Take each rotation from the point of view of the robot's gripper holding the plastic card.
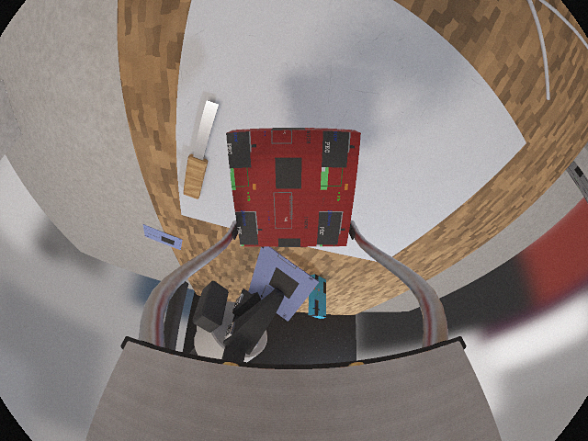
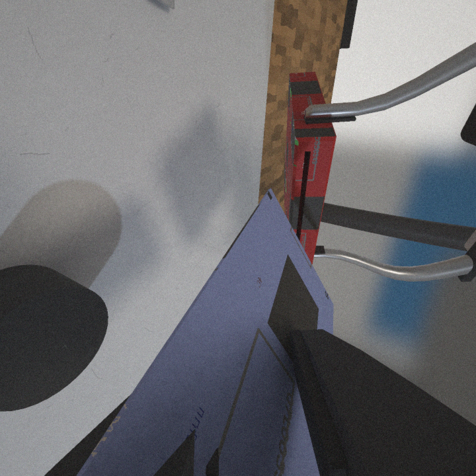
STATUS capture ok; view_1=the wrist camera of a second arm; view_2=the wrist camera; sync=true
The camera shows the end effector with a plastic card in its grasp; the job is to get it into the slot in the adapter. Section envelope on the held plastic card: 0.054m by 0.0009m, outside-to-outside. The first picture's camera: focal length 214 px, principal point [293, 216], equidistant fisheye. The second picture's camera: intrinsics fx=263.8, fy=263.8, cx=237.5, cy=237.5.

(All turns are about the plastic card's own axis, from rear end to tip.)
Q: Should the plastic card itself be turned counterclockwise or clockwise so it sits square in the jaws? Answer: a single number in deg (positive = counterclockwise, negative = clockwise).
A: -26
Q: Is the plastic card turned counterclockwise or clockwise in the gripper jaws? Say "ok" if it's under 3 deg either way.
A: counterclockwise
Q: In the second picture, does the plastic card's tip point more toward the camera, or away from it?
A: away
